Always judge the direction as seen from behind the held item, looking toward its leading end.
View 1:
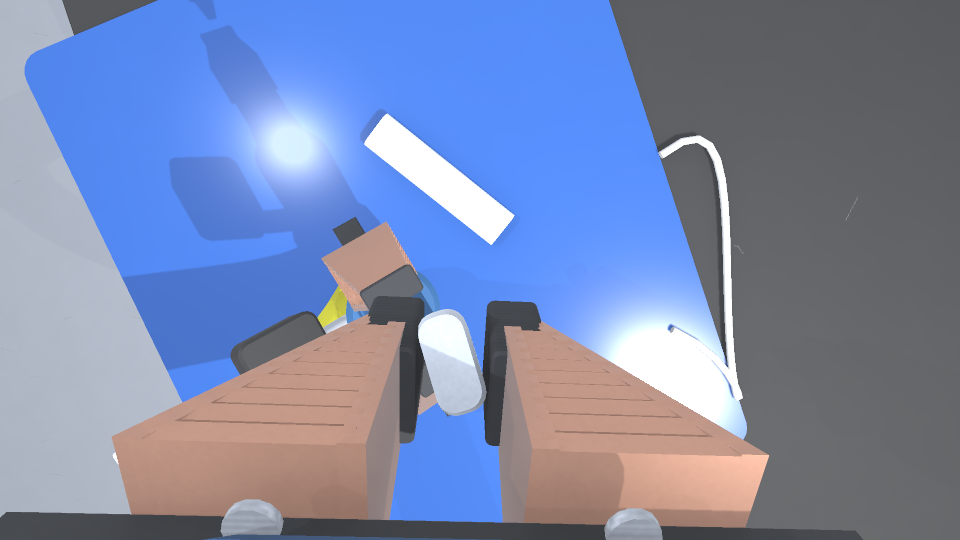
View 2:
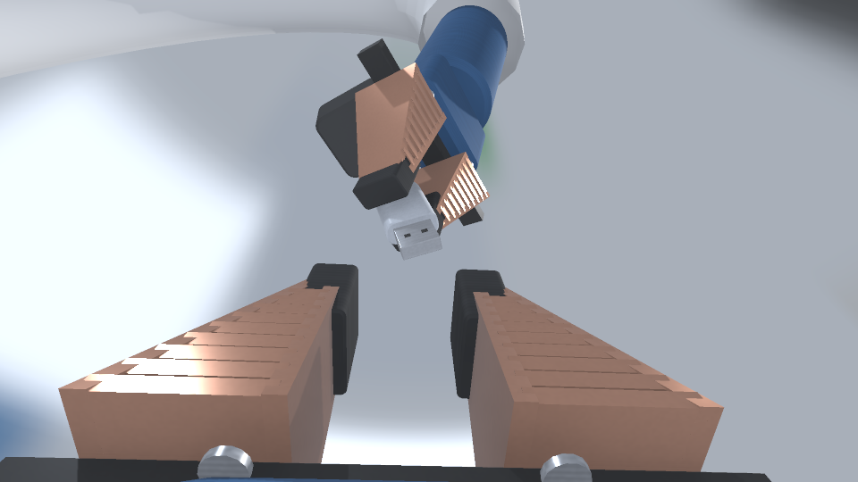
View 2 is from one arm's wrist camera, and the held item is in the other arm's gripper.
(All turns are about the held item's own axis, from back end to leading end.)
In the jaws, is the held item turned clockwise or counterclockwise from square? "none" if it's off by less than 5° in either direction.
counterclockwise
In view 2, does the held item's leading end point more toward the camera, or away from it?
toward
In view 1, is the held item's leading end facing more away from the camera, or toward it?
away
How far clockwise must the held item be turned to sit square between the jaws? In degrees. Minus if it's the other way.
+19.5
